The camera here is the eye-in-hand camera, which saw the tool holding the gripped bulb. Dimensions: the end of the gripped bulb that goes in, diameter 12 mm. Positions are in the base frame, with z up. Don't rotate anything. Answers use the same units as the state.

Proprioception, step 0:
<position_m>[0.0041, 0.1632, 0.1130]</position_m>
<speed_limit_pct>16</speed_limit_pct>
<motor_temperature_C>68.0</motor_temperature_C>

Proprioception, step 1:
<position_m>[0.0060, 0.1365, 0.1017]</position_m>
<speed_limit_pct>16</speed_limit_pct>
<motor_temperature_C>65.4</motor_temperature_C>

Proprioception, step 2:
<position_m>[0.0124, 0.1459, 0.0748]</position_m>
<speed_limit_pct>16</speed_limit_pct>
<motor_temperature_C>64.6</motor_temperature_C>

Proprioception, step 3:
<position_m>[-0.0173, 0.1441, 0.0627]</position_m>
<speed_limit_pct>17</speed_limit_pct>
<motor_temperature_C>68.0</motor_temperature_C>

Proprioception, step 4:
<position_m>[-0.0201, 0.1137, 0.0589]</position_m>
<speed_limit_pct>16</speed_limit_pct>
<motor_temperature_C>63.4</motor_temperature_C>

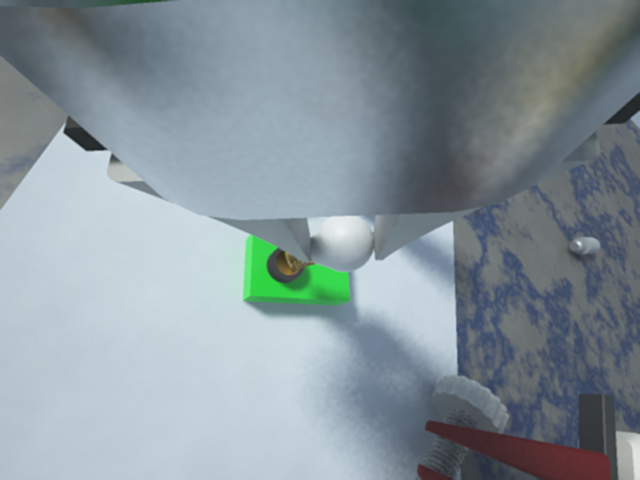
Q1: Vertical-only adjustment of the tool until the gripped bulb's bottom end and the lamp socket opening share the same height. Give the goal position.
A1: [-0.0201, 0.1137, 0.0425]

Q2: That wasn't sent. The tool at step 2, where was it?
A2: [0.0124, 0.1459, 0.0748]

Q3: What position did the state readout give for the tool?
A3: [-0.0201, 0.1137, 0.0589]
